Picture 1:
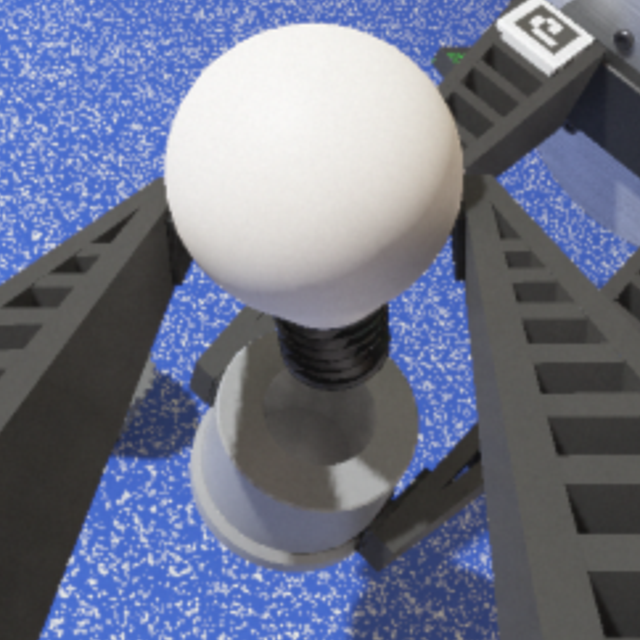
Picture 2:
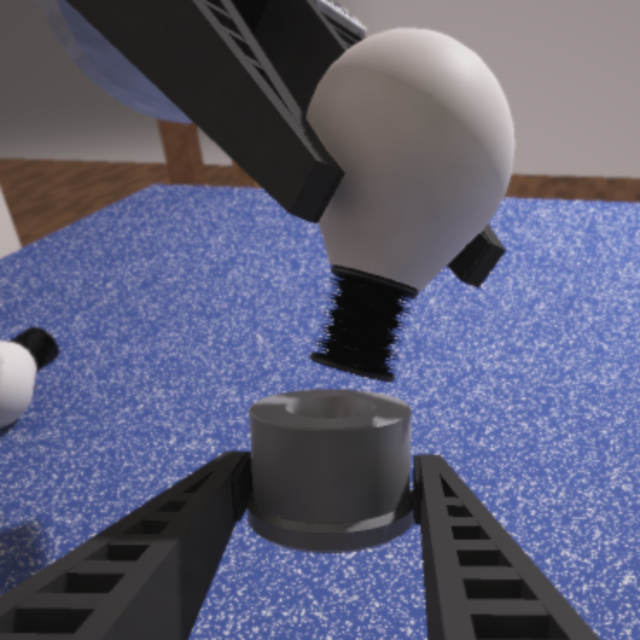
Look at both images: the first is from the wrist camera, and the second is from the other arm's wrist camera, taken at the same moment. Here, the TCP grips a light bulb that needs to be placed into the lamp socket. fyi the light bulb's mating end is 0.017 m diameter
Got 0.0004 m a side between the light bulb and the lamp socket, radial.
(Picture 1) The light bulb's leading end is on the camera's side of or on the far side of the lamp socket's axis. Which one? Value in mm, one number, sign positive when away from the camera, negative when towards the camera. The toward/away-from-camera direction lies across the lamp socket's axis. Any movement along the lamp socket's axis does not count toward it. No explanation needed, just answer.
6.7
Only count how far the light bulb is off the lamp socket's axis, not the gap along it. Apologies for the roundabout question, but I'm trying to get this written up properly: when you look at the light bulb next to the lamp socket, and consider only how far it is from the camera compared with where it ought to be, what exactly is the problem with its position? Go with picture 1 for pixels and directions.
It's too far from the camera
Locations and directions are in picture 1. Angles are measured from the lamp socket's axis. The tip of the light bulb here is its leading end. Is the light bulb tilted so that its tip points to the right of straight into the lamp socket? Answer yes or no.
yes
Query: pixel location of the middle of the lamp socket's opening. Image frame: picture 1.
[320, 411]
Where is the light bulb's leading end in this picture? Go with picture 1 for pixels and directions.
[335, 345]
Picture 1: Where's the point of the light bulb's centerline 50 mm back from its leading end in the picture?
[308, 104]
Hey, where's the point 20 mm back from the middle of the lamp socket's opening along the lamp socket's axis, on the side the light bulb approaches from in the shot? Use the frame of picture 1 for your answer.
[350, 347]
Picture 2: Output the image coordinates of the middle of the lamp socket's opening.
[331, 406]
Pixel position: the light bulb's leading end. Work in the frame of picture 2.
[351, 370]
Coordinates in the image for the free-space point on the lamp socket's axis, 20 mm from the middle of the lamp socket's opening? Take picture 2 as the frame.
[329, 301]
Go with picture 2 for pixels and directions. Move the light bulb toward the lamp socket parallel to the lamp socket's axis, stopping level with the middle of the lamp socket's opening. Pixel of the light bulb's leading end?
[351, 413]
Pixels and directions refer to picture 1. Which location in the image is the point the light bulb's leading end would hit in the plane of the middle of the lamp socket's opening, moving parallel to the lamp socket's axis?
[324, 370]
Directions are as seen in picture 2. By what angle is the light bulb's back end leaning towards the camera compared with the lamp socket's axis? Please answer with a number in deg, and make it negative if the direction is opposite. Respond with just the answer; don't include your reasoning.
-7
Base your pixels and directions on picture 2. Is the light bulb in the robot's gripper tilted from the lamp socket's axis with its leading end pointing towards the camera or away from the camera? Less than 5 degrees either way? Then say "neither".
Towards
